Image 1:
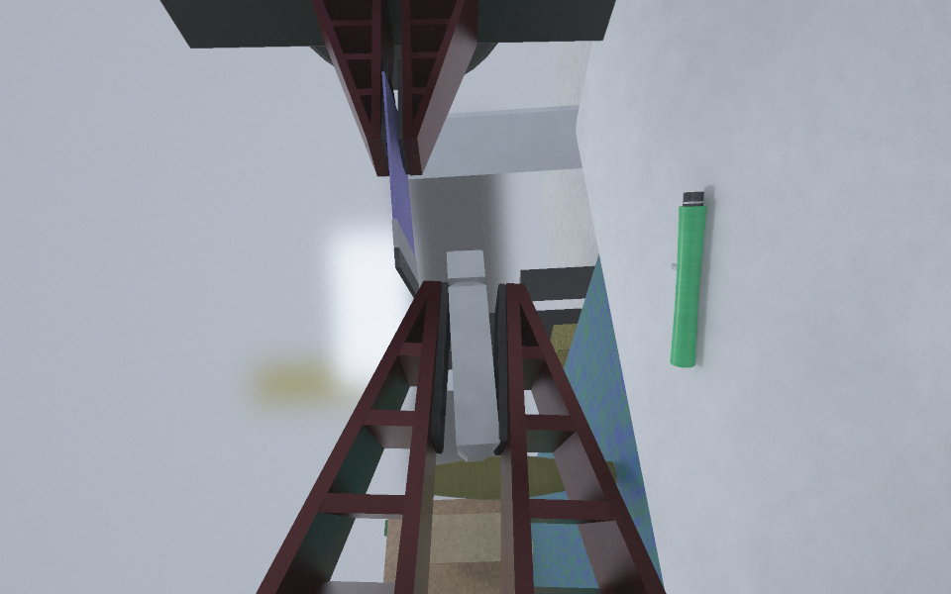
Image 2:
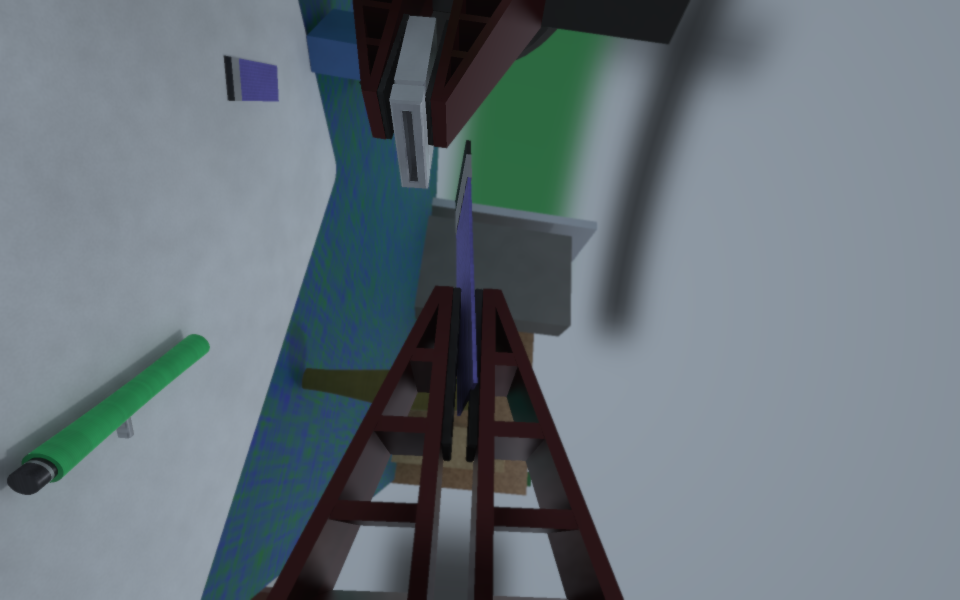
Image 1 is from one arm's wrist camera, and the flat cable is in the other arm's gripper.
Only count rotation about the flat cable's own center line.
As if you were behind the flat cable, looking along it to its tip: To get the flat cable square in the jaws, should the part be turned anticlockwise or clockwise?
anticlockwise
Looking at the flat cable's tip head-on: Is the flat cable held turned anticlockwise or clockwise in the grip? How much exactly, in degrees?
anticlockwise, 7 deg
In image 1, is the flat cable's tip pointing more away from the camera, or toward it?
toward
